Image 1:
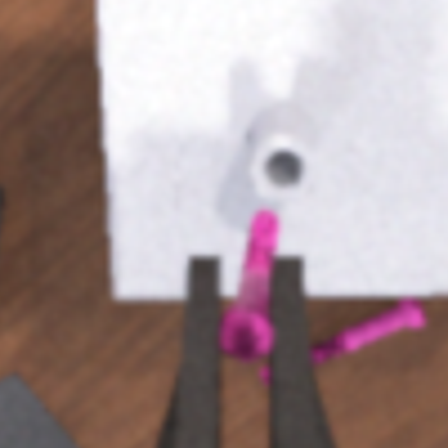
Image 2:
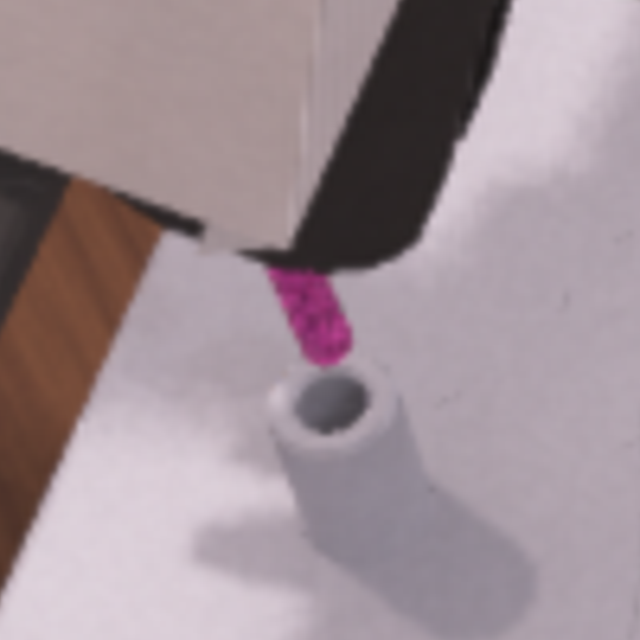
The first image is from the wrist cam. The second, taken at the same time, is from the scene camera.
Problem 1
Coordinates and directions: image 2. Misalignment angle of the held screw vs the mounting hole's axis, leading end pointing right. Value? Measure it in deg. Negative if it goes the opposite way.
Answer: 3
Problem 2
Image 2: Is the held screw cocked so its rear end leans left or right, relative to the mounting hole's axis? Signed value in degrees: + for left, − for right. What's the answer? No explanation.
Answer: 3
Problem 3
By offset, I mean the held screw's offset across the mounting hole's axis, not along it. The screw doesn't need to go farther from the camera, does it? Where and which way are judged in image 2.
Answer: Yes, it does.
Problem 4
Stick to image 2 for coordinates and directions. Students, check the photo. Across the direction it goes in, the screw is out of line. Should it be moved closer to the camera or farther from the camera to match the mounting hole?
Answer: Farther
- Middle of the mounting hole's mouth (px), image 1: x=284, y=170
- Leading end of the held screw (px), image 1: x=266, y=222
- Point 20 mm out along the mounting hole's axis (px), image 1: x=289, y=244
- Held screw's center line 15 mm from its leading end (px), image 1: x=254, y=284
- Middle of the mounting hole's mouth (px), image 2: x=330, y=399
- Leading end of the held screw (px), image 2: x=328, y=345
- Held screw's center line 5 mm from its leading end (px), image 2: x=306, y=296
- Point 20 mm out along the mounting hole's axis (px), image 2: x=254, y=180
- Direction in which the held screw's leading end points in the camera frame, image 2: [0.24, 0.56, 0.79]
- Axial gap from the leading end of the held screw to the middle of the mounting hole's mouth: 8.4 mm
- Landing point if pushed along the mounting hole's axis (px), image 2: x=359, y=435
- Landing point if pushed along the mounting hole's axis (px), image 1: x=265, y=192
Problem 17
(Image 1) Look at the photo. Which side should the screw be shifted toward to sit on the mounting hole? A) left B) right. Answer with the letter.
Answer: B
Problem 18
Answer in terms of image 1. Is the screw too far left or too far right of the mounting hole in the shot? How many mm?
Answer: Left, 2.1 mm
